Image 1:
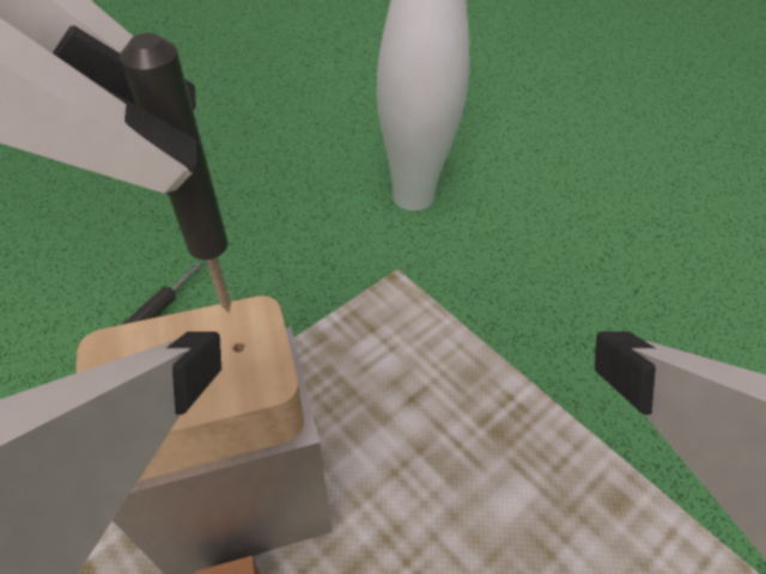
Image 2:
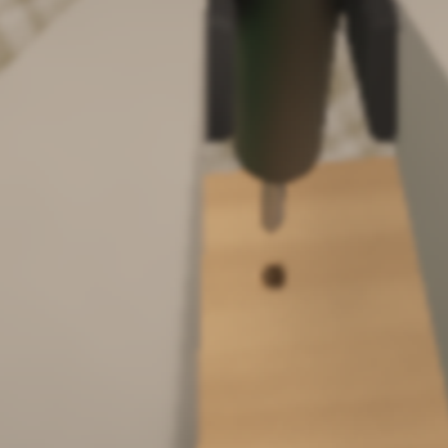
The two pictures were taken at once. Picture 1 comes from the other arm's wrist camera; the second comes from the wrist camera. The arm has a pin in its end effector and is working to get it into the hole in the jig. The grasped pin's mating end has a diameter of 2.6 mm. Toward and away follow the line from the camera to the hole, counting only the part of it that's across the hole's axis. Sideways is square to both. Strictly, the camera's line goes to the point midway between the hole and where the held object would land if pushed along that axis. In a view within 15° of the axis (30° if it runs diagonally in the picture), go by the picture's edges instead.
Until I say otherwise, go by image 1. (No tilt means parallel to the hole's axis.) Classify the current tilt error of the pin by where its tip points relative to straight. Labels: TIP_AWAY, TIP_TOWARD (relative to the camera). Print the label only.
TIP_AWAY

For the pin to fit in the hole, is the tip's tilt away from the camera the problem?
Yes

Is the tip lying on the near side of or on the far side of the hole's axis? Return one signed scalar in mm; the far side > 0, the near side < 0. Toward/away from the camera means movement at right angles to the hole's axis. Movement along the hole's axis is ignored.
0.1

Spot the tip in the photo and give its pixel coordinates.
[228, 312]

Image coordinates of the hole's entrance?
[238, 346]

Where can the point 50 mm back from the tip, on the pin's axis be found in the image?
[179, 152]

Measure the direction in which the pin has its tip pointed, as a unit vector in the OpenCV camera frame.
[-0.03, 0.61, 0.79]

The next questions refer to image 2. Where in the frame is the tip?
[270, 232]

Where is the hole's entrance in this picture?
[273, 275]

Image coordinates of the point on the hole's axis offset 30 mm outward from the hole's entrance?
[268, 179]

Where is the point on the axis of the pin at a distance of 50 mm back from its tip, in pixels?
[286, 19]

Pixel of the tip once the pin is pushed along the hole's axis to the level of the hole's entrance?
[272, 275]

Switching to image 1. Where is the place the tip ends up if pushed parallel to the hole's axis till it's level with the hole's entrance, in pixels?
[238, 346]
